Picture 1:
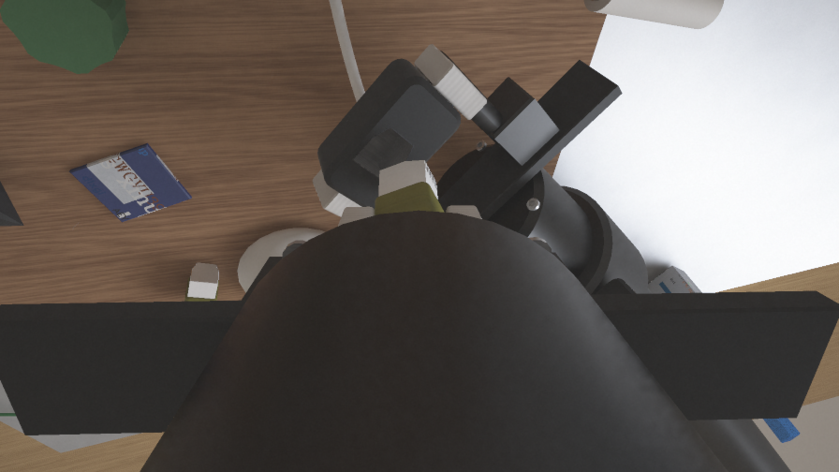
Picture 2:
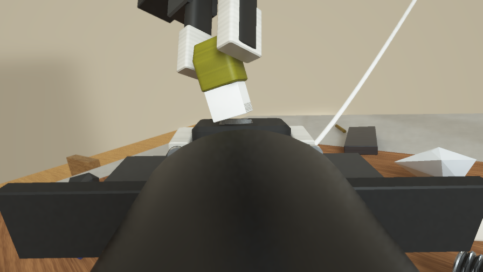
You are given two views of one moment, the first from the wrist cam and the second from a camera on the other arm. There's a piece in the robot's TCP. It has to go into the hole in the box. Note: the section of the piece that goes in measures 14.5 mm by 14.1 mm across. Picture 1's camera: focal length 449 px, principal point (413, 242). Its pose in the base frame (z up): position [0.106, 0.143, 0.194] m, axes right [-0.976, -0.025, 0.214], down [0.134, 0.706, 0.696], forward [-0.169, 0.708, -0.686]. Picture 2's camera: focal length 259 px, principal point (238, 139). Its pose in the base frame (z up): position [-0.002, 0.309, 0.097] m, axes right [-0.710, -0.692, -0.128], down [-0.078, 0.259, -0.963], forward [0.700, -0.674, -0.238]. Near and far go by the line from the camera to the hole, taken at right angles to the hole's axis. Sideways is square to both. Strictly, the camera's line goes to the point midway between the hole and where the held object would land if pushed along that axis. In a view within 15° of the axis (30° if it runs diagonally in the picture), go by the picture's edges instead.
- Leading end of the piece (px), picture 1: (409, 178)
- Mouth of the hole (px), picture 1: (386, 154)
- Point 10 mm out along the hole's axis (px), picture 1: (394, 170)
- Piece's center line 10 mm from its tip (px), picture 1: (410, 199)
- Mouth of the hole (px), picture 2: (236, 121)
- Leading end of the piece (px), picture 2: (234, 116)
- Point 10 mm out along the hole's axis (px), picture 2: (235, 100)
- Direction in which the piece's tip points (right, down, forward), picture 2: [0.29, 0.95, 0.13]
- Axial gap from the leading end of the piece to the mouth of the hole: 4.1 mm
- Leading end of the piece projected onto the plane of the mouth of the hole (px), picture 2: (234, 125)
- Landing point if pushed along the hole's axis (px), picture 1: (406, 172)
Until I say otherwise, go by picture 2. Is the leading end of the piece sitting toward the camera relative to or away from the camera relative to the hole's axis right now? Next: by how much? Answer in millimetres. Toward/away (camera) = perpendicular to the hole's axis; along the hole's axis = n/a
Toward, 9.9 mm
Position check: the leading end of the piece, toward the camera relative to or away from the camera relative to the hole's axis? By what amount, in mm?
Toward, 9.9 mm
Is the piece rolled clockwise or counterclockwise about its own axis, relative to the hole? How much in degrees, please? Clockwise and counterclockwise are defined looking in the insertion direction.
Clockwise, 20°
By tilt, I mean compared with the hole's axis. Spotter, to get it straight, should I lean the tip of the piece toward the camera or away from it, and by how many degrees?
Away from the camera, 6°
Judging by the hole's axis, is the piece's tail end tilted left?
Yes
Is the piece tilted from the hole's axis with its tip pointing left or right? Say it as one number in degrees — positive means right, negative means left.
16
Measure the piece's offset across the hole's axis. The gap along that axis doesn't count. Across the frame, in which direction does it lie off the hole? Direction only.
left
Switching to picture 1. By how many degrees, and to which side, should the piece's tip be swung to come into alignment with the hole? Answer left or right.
17 degrees, left
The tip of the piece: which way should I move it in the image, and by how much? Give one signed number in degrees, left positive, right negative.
17°
